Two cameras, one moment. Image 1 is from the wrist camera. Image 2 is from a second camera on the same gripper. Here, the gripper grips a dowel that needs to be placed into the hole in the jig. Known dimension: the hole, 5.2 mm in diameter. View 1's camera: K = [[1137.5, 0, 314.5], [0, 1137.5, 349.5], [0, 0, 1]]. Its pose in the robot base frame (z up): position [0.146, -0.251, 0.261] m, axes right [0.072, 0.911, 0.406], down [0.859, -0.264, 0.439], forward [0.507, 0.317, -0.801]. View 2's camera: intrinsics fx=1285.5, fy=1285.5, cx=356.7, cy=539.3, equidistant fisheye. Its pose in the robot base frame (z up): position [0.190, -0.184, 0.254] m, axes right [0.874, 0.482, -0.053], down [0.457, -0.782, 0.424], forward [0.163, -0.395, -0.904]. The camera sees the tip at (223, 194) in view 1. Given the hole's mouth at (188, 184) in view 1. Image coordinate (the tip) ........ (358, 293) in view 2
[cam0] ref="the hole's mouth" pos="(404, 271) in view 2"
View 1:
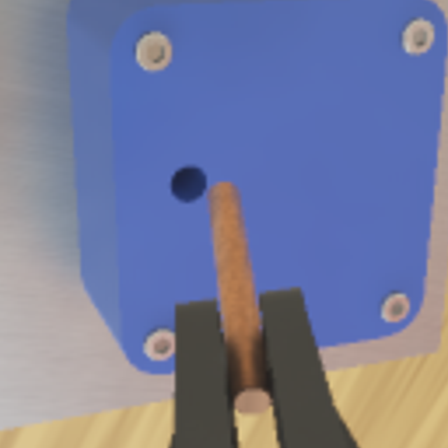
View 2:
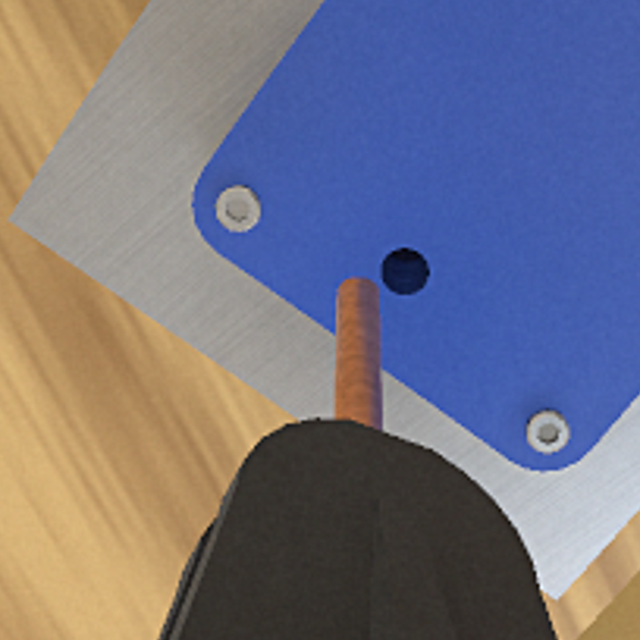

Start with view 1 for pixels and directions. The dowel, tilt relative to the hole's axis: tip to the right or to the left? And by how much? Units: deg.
right, 15°
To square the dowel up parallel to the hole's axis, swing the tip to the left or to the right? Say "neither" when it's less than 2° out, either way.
left
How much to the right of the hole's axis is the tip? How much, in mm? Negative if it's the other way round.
-0.8
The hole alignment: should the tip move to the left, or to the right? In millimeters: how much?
right, 0.8 mm
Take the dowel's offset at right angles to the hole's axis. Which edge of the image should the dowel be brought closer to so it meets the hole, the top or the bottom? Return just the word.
bottom
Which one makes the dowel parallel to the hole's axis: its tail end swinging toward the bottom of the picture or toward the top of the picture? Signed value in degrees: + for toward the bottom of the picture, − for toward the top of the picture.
-14
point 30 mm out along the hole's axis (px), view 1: (272, 269)
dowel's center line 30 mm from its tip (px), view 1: (247, 362)
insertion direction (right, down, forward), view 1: [-0.41, -0.44, 0.80]
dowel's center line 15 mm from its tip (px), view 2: (358, 394)
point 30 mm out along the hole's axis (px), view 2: (398, 353)
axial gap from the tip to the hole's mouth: 16.4 mm
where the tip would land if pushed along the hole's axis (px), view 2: (366, 255)
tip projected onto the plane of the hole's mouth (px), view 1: (181, 153)
